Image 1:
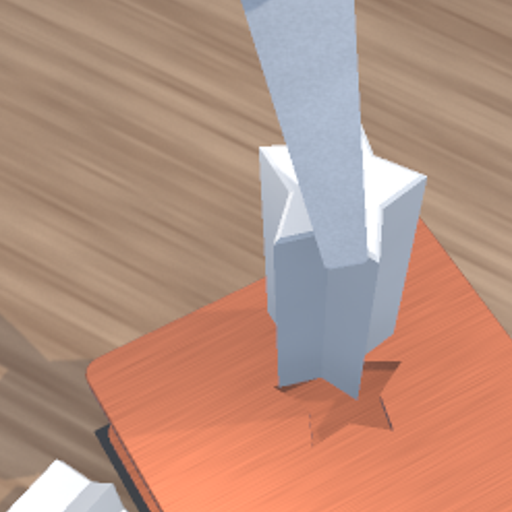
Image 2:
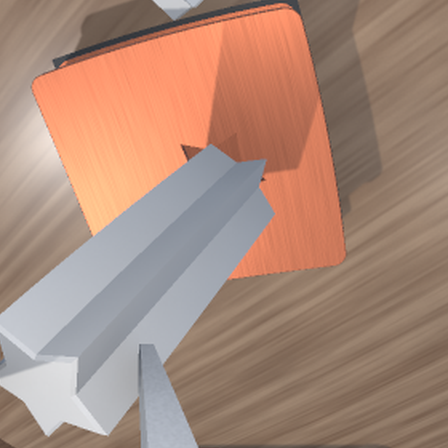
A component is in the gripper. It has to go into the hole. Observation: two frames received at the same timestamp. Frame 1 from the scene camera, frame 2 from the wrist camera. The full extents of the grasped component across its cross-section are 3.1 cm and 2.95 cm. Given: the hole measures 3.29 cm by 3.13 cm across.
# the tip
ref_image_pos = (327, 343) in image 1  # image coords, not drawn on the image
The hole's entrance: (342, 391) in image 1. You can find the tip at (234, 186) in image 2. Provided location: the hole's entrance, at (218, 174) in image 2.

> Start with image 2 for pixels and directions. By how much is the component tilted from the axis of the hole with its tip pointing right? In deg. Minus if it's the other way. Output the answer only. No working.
17
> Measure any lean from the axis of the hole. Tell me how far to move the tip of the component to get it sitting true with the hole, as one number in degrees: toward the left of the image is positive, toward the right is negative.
17°
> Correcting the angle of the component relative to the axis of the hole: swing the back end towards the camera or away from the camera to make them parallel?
Towards
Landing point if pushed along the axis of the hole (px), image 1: (331, 371)
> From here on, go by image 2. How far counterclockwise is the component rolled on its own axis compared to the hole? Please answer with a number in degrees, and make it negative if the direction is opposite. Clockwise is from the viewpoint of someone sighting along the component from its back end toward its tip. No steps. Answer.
-21
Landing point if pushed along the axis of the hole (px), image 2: (236, 172)
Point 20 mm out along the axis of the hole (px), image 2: (213, 195)
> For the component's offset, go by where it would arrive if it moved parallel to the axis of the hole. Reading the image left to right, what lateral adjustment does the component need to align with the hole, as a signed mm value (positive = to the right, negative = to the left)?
-6 mm
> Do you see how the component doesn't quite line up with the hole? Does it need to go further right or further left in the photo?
It needs to go further left.
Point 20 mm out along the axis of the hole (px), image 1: (336, 348)
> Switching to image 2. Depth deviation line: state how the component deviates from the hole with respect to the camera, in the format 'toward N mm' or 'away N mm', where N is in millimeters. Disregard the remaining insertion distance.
toward 2 mm
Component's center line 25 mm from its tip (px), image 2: (205, 215)
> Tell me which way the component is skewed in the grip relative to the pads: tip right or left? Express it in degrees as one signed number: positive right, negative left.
32
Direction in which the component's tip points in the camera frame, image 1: [-0.11, 0.26, 0.96]
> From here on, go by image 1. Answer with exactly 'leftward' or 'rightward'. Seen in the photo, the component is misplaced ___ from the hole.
leftward
